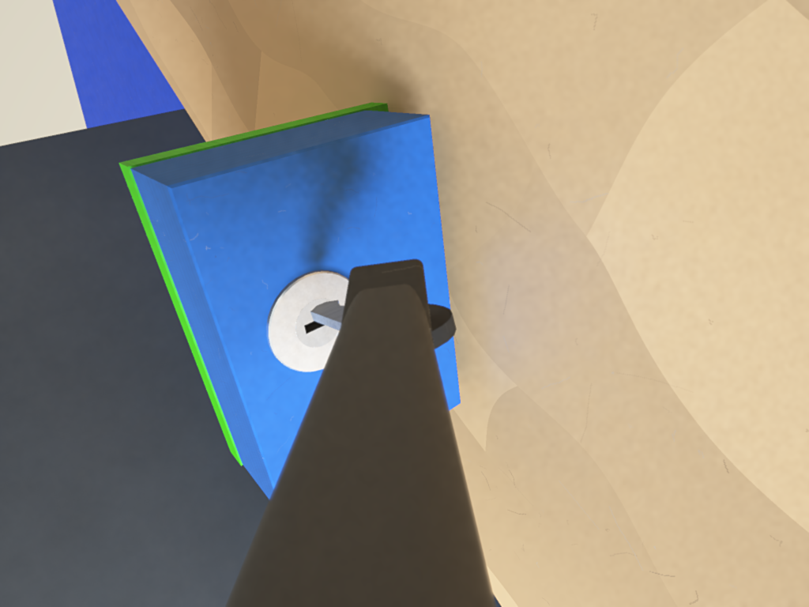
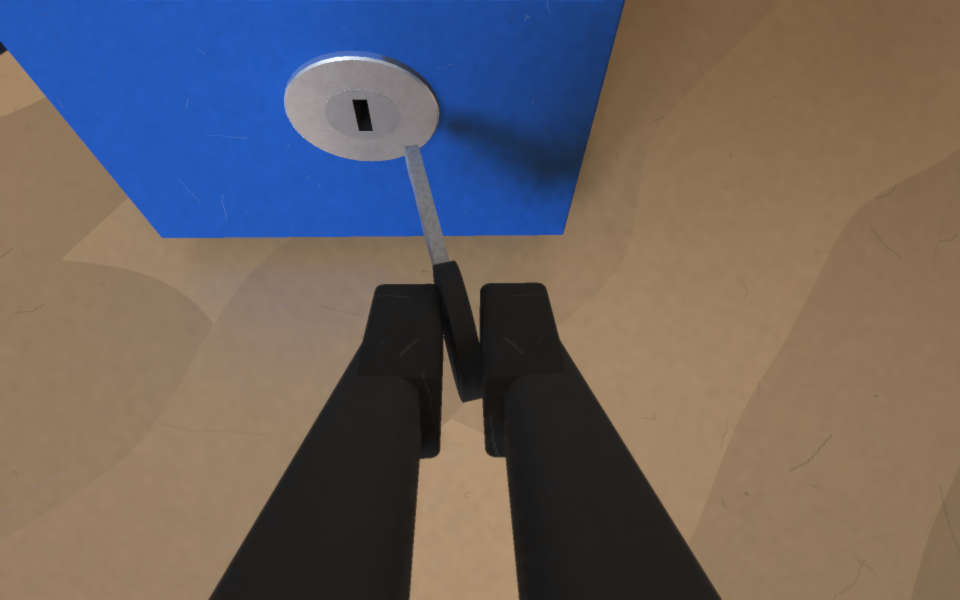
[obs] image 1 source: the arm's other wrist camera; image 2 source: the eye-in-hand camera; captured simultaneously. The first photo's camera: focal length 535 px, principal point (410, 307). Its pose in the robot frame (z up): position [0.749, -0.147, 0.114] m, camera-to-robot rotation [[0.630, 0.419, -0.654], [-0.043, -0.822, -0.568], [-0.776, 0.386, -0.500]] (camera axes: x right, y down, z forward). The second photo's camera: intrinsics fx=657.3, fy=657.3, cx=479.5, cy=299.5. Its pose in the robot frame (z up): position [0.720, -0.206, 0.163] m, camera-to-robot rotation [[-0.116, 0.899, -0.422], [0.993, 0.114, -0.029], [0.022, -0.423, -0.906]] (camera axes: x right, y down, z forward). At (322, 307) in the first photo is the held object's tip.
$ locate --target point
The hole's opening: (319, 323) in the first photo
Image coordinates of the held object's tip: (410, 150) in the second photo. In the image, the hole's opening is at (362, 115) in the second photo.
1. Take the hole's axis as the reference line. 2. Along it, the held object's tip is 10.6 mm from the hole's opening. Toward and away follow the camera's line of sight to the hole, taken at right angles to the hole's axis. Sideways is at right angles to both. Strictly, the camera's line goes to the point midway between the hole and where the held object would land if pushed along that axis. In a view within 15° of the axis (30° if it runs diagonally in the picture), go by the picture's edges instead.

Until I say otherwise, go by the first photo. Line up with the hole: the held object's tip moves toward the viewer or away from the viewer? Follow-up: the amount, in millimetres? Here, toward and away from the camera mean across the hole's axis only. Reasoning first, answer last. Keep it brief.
The first photo: tip at (322, 307), hole at (319, 323)
The second photo: tip at (410, 150), hole at (362, 115)
Let g be the gap along the axis, d the offset away from the first photo's camera, and s the offset downward in the first photo
s ≈ -4.0 mm
In the first photo it looks -1.5 mm out along the axis: 0.59 g + 0.81 d + 0.02 s = -1.5
In the second photo it looks 9.2 mm across the axis (right is positive): -0.66 d - 0.75 s = 9.2
Solving: g = 10.5 mm, d = -9.4 mm
So: 9.4 mm away
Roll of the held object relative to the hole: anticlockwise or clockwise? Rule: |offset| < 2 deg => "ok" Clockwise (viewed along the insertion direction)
ok
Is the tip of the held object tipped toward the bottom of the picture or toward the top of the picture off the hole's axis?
Down
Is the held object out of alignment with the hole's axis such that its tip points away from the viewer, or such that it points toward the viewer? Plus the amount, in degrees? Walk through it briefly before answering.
If it were straight, the held object would be seen about 35° from end-on
It's seen about 23° from end-on
Its rear end leans 35 - 23 = 12° toward the viewer, so its tip points away from the viewer
So: 12 deg away
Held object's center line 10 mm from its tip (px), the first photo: (338, 313)
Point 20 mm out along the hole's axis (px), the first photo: (357, 348)
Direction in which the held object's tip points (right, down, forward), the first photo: [-0.52, -0.13, 0.84]
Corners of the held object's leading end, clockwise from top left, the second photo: (403, 146), (416, 144), (417, 154), (404, 156)
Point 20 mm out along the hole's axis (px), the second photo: (357, 200)
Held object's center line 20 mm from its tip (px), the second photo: (432, 236)
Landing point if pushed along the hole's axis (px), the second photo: (411, 106)
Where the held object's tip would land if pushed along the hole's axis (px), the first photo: (303, 296)
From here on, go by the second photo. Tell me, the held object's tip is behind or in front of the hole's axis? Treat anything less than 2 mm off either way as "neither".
In front
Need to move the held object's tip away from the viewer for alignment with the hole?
Yes
